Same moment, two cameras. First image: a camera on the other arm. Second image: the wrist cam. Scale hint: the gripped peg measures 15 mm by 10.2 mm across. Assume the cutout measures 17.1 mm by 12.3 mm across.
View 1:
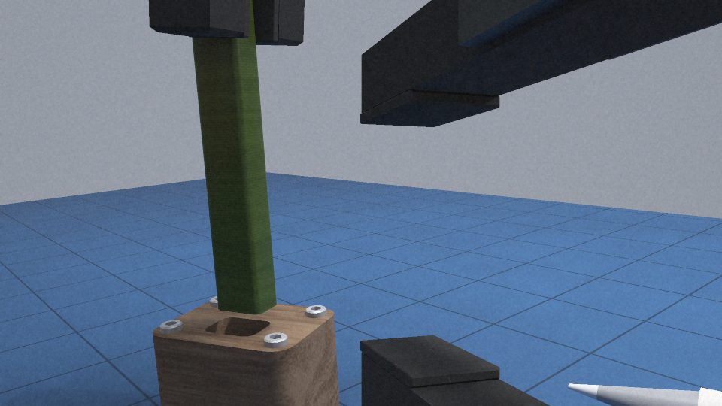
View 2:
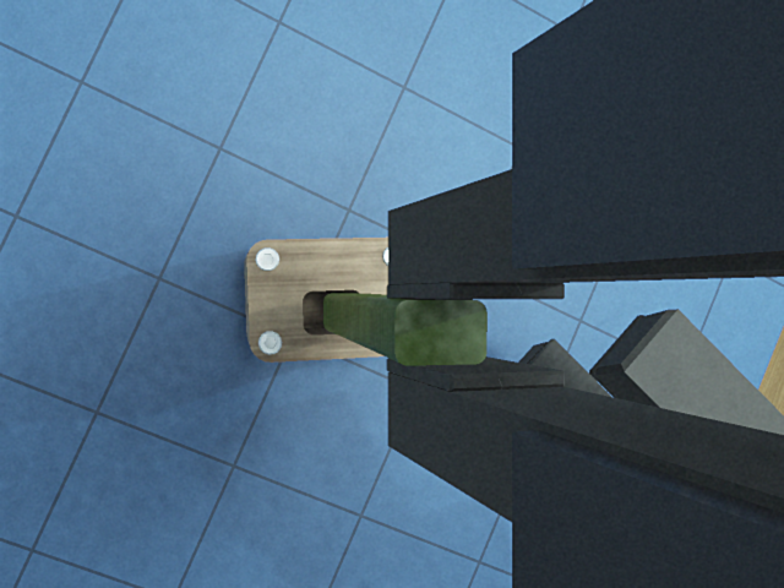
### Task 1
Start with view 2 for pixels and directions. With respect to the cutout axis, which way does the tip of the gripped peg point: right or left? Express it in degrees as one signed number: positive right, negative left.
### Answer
0.0

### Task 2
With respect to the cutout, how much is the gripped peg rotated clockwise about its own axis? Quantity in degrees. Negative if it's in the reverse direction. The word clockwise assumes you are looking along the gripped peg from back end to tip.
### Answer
2.0

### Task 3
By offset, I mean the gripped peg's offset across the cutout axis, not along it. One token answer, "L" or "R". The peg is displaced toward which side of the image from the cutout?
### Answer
R

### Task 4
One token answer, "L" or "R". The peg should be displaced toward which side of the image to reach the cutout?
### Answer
L
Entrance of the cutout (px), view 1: x=237, y=326
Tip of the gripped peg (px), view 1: x=247, y=306
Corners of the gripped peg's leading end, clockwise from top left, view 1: x=215, y=309, x=237, y=298, x=279, y=303, x=258, y=315
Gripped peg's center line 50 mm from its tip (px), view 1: x=232, y=131
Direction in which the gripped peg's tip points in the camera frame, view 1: [0.05, 0.98, 0.17]
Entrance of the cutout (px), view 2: x=333, y=312
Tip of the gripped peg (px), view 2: x=350, y=312
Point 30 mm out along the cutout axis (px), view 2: x=350, y=316
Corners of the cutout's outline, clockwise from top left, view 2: x=302, y=291, x=362, y=289, x=363, y=332, x=303, y=335
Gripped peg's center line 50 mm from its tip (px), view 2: x=389, y=320
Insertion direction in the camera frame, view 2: [-0.21, -0.01, 0.98]
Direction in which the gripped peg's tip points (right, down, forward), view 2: [-0.21, -0.01, 0.98]
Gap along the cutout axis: 6.4 mm
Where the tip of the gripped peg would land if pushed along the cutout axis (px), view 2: x=347, y=311
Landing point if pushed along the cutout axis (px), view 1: x=249, y=327

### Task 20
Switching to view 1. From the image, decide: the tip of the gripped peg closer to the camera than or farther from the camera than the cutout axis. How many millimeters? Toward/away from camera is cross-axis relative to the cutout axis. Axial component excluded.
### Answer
Closer, 2.3 mm

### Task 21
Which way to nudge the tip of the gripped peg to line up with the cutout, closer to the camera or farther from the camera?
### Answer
Farther
